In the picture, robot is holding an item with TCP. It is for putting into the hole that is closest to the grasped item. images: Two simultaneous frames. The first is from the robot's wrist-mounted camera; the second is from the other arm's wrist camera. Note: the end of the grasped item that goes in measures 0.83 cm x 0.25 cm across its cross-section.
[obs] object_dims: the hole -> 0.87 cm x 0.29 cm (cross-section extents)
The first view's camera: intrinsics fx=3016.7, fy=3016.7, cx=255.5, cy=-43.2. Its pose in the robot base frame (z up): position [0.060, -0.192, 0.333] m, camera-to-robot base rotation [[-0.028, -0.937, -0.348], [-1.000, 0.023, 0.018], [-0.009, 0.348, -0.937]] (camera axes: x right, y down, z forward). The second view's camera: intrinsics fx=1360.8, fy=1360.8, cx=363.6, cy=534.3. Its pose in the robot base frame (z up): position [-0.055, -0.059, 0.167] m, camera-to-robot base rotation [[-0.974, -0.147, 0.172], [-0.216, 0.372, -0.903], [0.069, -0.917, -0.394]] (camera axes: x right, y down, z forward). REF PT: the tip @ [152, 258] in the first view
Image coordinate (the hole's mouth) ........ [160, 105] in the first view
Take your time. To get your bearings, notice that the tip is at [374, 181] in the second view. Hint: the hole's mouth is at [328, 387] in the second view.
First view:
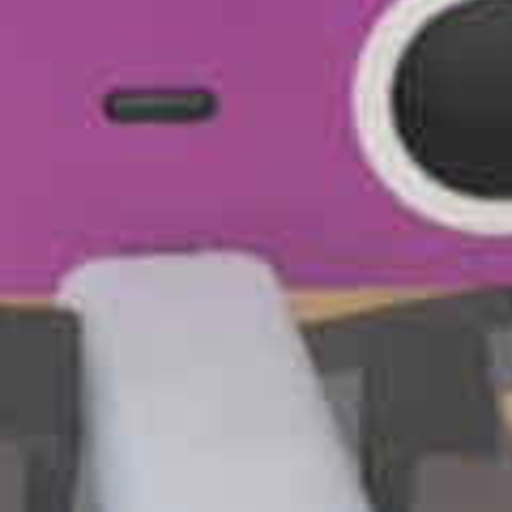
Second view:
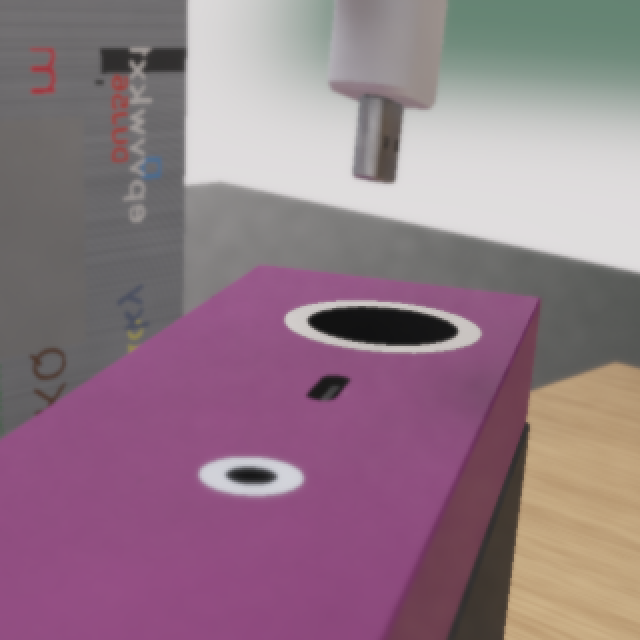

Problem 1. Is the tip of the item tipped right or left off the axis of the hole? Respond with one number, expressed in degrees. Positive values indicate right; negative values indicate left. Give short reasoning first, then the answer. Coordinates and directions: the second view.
Tip at [374, 181]
10 mm back along its center line: [386, 64]
If it were straight, that would be at [382, 63]
The difference has a component of 4.4 px right
At about 11.49 px/mm, that's 4.4 / 11.49 = 0.4 mm
Its rear end leans asin(0.4 / 10) = 2° that way, so its tip points left
Final answer: -2
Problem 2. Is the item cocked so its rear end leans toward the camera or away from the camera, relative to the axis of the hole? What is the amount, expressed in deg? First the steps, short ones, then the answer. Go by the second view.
If it were straight, the item would be seen about 81° from end-on
It's seen about 92° from end-on
Its rear end leans 92 - 81 = 11° away from the camera, so its tip points toward the camera
Final answer: Away, 11 degrees
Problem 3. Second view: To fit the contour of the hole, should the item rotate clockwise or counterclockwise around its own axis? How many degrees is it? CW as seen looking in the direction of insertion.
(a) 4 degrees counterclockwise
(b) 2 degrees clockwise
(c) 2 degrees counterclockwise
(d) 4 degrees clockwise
a
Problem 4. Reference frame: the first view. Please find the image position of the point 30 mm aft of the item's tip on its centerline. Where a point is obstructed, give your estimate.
[223, 477]
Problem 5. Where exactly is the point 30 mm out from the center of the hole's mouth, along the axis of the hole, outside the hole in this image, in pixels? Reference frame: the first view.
[142, 288]
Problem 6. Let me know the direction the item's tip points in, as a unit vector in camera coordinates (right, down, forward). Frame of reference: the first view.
[-0.17, -0.34, 0.93]
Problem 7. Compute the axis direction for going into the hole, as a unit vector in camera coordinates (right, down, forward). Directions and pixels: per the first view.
[0.01, -0.35, 0.94]
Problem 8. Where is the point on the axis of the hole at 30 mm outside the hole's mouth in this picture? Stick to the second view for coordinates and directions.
[349, 55]
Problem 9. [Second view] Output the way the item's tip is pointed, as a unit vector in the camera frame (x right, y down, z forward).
[-0.11, 0.97, 0.22]
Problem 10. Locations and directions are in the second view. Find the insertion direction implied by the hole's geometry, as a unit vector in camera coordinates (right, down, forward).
[-0.07, 0.92, 0.39]
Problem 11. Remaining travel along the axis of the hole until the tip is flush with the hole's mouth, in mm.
19.6 mm
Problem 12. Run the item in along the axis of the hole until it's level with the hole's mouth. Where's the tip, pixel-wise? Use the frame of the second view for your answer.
[359, 391]
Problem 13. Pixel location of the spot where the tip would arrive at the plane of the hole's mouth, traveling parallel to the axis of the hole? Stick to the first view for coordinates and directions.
[162, 142]
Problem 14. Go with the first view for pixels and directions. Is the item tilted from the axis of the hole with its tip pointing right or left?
Left
